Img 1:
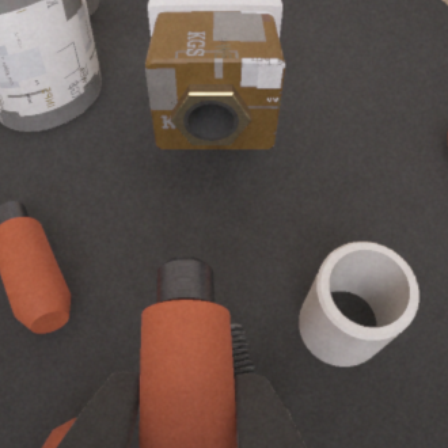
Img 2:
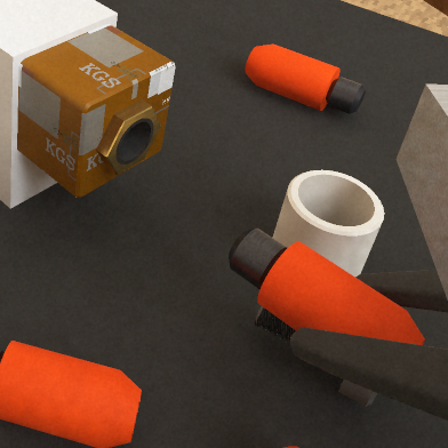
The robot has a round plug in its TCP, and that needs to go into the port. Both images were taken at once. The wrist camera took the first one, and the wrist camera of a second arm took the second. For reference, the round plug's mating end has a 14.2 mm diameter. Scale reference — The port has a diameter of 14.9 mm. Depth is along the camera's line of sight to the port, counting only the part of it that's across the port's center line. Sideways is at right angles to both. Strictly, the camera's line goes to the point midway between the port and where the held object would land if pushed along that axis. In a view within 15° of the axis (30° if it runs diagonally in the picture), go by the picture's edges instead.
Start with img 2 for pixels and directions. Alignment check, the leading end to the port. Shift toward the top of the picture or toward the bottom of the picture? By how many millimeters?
7.4 mm up

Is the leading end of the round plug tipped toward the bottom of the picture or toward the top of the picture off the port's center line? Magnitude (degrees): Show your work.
Leading end at (239, 244)
30 mm back along its center line: (330, 307)
If it were straight, that would be at (328, 309)
The difference has a component of 3.1 px toward the top of the picture
At about 3.72 px/mm, that's 3.1 / 3.72 = 0.8 mm
Its rear end leans asin(0.8 / 30) = 2° that way, so its leading end points toward the bottom of the picture
Answer: 2° down

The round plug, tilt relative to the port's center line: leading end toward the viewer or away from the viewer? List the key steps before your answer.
If it were straight, the round plug would be seen about 71° from end-on
It's seen about 73° from end-on
Its rear end leans 73 - 71 = 2° away from the viewer, so its leading end points toward the viewer
Answer: Toward

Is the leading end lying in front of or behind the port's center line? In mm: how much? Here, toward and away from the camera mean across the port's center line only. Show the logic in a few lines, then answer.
Img 2: leading end at (239, 244), port at (135, 141)
Img 1: leading end at (185, 265), port at (211, 121)
Let g be the gap along the axis, d the offset away from img 2's camera, and s the offset downward in img 2
s ≈ 7.4 mm
In img 2 it looks 41.9 mm out along the axis: 0.87 g + 0.49 d - 0.01 s = 41.9
In img 1 it looks -6.2 mm across the axis (right is positive): 0.7 d - 0.72 s = -6.2
Solving: g = 48.9 mm, d = -1.2 mm
Answer: 1.2 mm in front
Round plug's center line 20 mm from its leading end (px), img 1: (186, 340)
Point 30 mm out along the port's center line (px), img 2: (205, 190)
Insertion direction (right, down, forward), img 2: [-0.67, -0.47, 0.58]
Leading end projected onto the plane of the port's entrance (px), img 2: (120, 158)
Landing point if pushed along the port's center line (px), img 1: (192, 130)
